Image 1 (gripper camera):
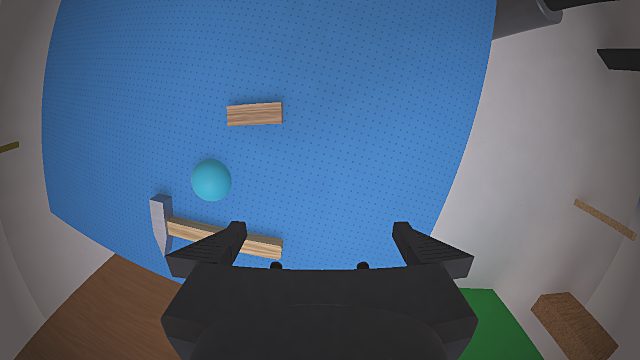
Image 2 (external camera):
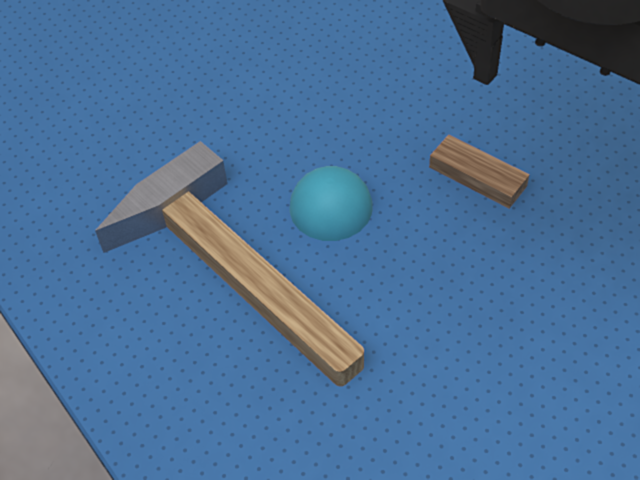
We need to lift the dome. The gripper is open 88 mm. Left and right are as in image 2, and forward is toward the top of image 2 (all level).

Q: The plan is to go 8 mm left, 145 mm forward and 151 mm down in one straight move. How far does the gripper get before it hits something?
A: All the way
